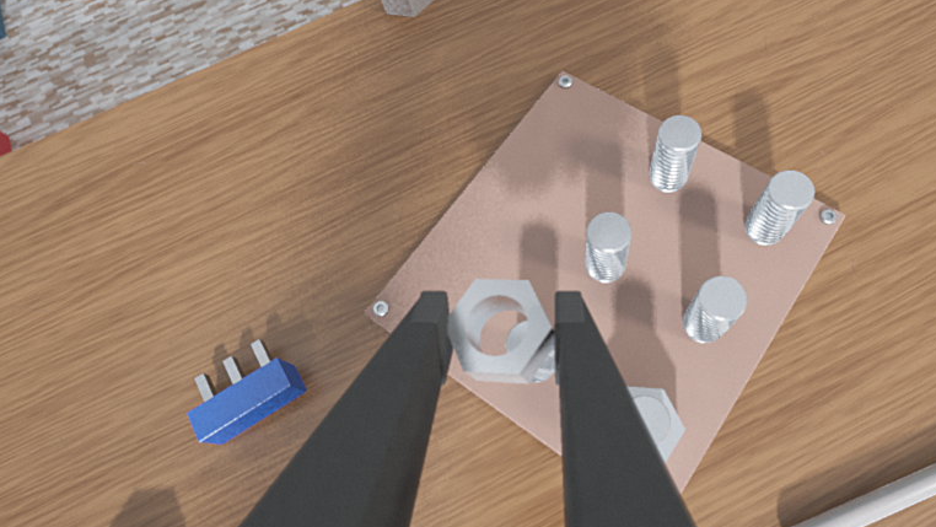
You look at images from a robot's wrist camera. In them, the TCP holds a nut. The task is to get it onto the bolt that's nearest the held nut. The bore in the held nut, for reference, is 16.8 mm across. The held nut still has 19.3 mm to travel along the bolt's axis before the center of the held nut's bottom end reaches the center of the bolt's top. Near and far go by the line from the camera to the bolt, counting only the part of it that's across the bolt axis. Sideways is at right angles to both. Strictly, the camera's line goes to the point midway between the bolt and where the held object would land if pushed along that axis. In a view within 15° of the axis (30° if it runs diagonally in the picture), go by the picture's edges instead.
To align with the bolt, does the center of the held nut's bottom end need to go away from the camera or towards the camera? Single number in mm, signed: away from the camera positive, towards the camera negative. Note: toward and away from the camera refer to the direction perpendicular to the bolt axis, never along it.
2
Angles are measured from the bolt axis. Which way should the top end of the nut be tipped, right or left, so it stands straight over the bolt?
It should be tipped right.
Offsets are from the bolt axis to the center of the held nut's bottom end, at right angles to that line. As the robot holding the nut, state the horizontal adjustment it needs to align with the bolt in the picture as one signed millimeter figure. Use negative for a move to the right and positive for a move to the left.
-5 mm
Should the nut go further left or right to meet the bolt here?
right
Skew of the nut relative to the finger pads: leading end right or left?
Right
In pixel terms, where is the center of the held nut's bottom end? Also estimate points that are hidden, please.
(507, 338)
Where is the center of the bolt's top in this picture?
(529, 342)
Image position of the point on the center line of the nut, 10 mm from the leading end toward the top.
(499, 328)
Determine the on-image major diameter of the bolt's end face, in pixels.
45
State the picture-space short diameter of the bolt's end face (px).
43
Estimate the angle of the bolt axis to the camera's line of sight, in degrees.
16
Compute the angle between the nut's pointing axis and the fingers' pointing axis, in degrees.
50
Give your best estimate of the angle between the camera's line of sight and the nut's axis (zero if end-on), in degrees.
20
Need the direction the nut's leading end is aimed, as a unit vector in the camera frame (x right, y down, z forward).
[0.16, 0.31, 0.94]
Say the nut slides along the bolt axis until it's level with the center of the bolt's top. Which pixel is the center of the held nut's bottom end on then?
(515, 354)
